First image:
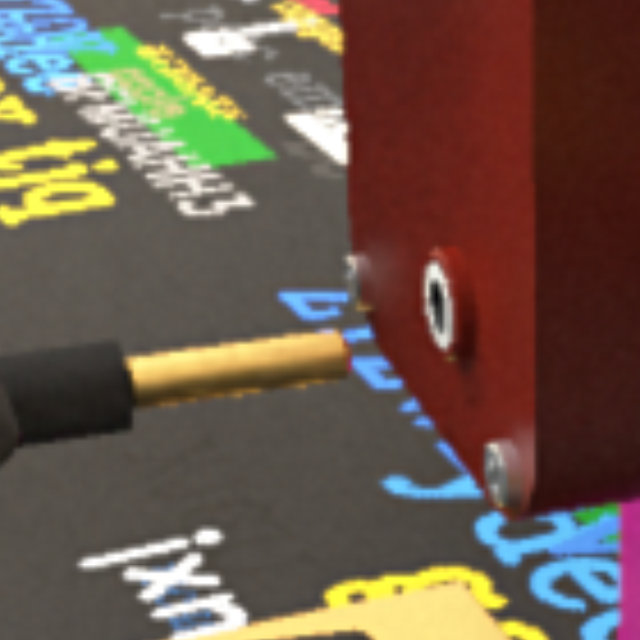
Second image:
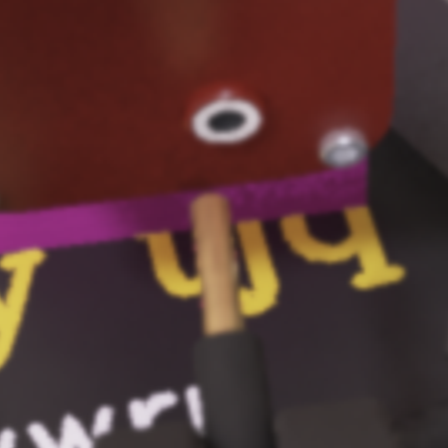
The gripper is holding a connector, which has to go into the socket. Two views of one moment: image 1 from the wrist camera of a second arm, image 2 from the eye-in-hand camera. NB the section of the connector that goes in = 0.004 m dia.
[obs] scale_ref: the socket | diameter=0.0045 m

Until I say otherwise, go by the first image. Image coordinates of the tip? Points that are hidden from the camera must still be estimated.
(347, 354)
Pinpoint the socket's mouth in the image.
(439, 306)
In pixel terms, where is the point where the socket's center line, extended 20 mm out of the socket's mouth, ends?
(189, 340)
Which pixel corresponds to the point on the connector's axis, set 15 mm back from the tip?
(161, 380)
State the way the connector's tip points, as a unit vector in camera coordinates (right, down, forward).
[0.94, -0.16, 0.31]
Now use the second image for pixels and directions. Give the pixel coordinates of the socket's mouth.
(226, 121)
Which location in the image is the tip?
(209, 201)
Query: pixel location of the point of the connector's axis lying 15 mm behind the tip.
(224, 322)
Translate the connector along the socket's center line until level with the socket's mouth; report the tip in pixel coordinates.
(202, 148)
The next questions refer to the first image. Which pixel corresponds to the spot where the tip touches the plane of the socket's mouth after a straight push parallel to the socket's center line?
(429, 342)
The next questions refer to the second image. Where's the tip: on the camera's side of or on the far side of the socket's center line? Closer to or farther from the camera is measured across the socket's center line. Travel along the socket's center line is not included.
Far side
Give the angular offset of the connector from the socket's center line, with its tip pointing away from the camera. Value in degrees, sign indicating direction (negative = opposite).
0.0
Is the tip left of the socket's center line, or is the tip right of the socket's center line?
Left
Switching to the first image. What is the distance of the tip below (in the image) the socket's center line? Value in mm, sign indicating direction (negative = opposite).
2.7
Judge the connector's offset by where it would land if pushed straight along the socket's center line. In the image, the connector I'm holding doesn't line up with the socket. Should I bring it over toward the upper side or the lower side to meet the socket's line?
upper
